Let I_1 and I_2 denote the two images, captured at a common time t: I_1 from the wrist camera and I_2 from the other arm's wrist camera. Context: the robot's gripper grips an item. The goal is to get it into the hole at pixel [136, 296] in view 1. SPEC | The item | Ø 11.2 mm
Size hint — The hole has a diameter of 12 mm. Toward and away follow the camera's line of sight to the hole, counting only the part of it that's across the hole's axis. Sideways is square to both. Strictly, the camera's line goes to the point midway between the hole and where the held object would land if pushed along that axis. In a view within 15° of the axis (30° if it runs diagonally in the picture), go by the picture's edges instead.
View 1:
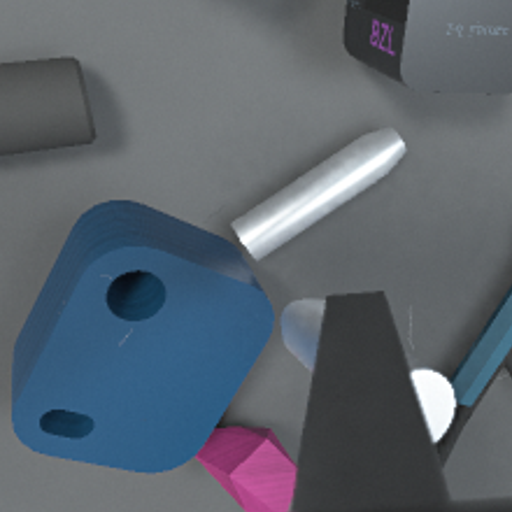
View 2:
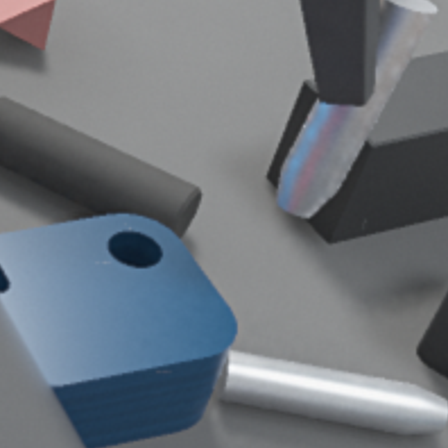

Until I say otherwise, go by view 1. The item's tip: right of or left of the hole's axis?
right

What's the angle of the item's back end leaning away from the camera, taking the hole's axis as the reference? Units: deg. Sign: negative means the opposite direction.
-14.6

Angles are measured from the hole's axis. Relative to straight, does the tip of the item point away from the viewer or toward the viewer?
away

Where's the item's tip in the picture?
(299, 319)

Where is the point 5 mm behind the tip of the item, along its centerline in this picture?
(308, 326)

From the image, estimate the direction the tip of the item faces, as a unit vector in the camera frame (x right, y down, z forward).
[-0.40, -0.24, 0.89]

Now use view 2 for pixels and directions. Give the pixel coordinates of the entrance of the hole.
(134, 249)

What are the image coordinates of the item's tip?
(294, 206)

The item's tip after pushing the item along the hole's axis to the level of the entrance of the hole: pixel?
(255, 298)

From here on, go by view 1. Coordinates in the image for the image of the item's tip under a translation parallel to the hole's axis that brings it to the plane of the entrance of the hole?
(260, 257)
